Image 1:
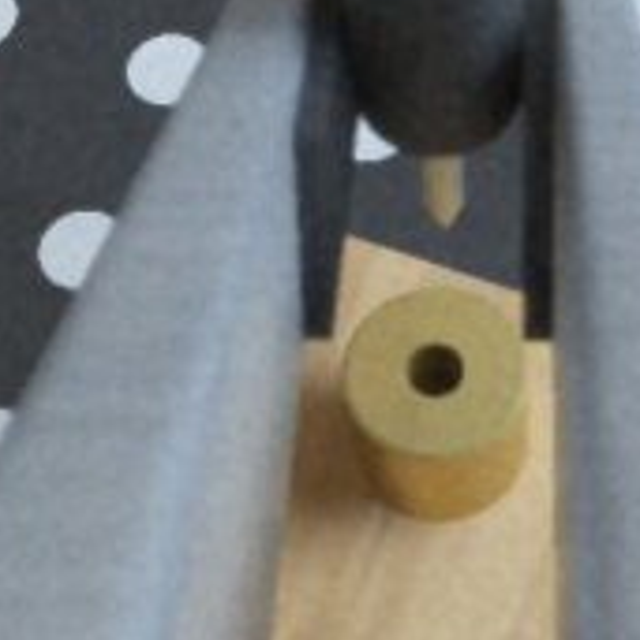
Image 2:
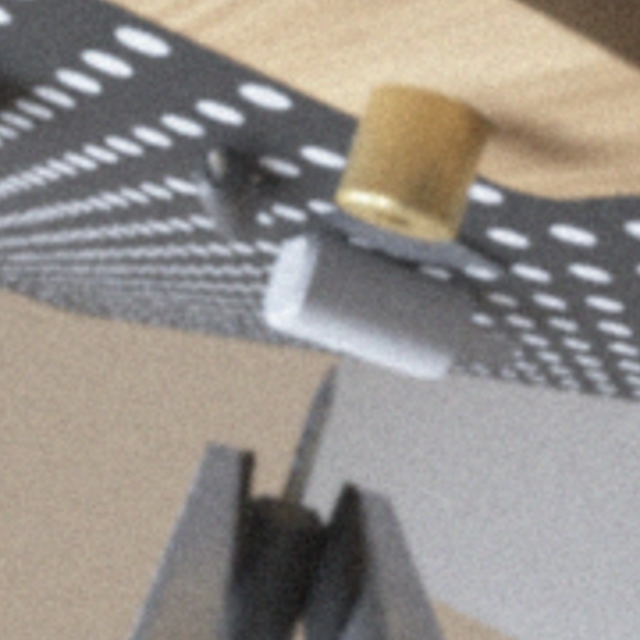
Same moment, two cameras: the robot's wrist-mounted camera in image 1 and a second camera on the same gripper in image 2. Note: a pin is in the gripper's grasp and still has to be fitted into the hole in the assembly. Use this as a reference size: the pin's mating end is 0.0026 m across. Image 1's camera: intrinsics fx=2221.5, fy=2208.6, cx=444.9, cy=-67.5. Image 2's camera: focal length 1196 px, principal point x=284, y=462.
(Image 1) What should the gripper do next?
Shift the pin 1.3 mm left and 3.1 mm closer to the camera. Then slide it straight in.
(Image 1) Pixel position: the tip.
x=445, y=225
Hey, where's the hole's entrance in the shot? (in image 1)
x=435, y=370
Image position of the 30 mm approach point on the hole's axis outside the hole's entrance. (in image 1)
x=421, y=170
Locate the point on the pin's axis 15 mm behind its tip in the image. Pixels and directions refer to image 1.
x=439, y=113
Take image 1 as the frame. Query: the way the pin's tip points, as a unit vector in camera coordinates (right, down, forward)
[0.02, 0.58, 0.81]
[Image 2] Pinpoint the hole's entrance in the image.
x=395, y=220
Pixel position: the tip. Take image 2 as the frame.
x=335, y=362
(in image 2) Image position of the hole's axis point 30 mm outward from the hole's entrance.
x=311, y=480
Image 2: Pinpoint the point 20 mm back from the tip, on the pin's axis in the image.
x=281, y=531
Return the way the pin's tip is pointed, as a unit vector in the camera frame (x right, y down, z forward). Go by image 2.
[0.30, -0.95, -0.03]
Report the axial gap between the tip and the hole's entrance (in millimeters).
16.6
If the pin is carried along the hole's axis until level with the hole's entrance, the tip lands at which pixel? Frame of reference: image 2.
x=380, y=221
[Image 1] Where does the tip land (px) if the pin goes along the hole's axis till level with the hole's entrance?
x=450, y=330
